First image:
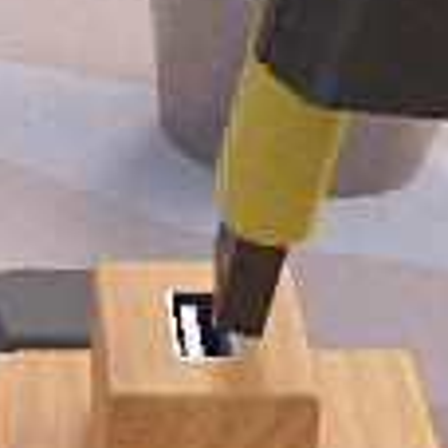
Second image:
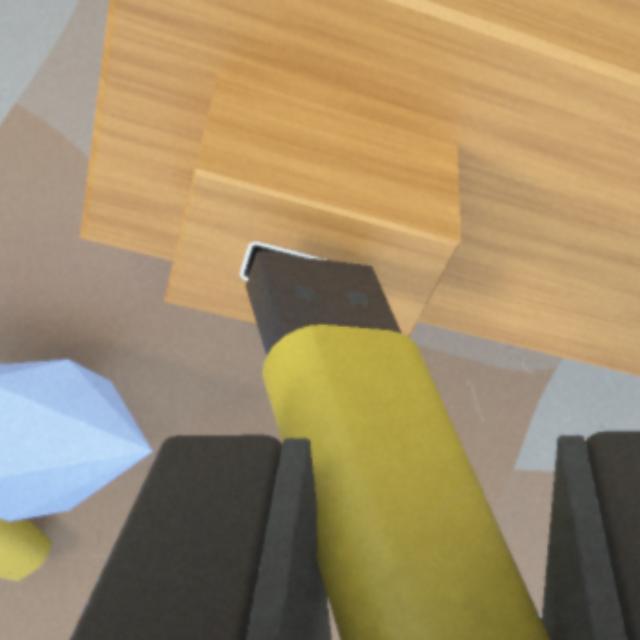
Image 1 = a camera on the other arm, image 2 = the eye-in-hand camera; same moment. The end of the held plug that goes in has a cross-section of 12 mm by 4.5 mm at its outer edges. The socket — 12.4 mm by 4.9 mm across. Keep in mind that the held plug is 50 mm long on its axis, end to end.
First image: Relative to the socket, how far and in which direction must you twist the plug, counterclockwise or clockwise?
Twist it 4° counterclockwise.
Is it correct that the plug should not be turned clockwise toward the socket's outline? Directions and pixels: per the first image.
Yes
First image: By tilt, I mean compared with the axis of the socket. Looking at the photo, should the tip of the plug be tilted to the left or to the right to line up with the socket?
To the right.
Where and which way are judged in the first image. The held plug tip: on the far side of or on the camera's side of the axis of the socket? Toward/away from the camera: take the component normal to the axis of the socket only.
Far side
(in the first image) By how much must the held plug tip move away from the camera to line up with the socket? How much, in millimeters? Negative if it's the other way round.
-1
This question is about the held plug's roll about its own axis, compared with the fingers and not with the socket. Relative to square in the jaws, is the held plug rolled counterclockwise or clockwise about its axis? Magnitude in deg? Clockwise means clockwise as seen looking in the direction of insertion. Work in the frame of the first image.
25 deg clockwise
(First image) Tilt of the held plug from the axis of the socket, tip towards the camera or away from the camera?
Away
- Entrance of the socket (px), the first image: x=201, y=324
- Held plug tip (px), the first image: x=237, y=291
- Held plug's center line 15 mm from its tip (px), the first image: x=272, y=169
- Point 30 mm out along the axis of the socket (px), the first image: x=211, y=21
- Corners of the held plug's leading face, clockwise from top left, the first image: x=213, y=242, x=261, y=250, x=261, y=341, x=212, y=332
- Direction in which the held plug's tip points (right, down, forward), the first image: [-0.12, 0.77, 0.63]
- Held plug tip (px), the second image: x=309, y=275
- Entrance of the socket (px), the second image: x=307, y=275
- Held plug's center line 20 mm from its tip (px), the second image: x=366, y=427
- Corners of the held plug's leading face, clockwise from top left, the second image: x=257, y=249, x=373, y=264, x=357, y=298, x=243, y=286
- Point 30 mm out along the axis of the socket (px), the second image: x=279, y=533
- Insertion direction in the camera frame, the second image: [-0.01, -0.77, 0.64]
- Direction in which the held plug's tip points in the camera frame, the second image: [-0.32, -0.70, 0.64]
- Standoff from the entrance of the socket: 3 mm
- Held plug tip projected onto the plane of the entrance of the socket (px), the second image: x=312, y=252
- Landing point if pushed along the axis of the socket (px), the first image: x=236, y=322
